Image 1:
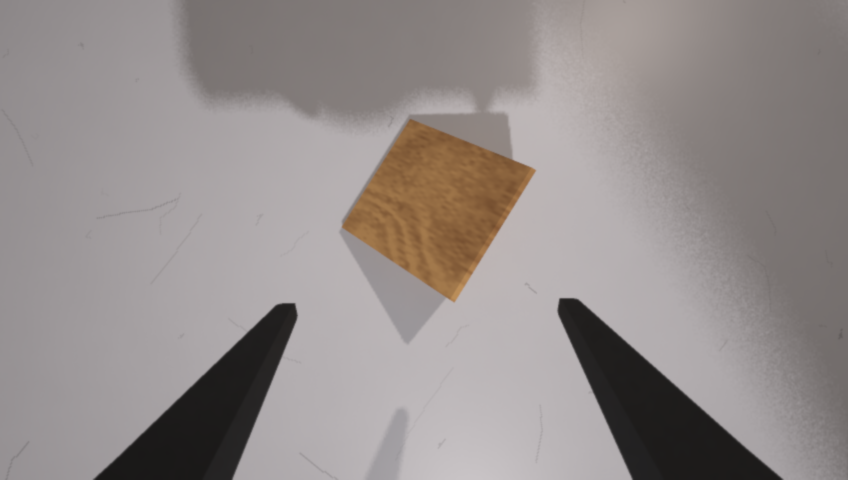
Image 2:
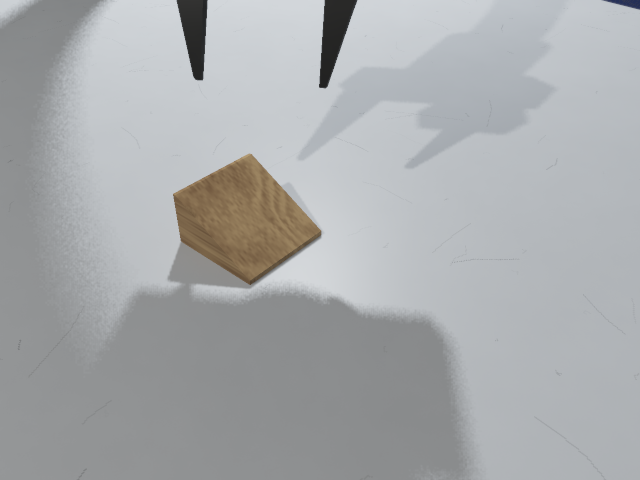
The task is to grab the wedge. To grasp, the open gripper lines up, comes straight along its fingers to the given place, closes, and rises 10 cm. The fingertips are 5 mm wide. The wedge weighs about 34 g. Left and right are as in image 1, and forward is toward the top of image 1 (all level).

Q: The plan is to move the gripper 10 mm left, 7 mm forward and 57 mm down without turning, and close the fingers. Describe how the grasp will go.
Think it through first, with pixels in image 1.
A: Open fingertips: [319, 271] and [482, 268]
Their height above the table: 21 mm
Way in: clear.
The fingers overlap it by 15 mm from their tips.
They meet a corner or a slope.
That's too steep for friction to hold.
Answer: It slips out as the fingers close.
